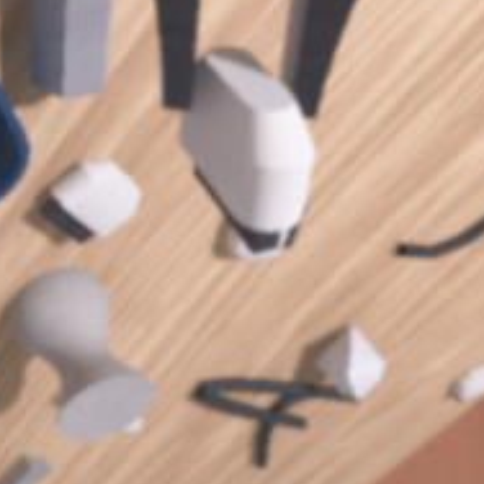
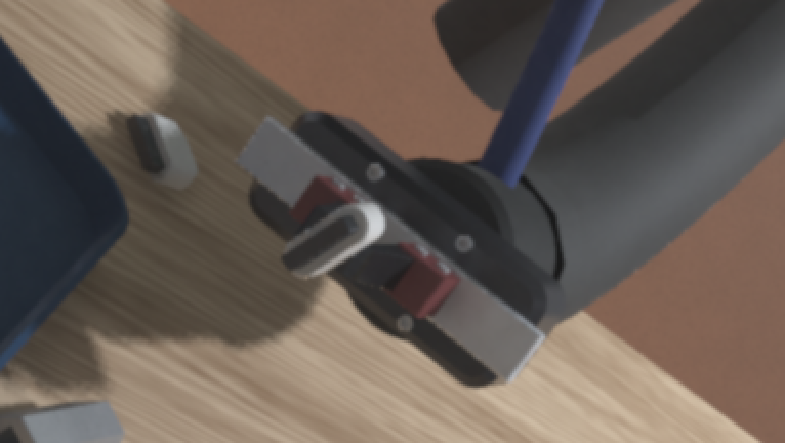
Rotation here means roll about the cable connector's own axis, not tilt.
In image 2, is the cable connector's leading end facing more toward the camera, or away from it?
Toward
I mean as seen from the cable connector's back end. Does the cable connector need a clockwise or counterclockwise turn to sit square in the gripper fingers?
Clockwise
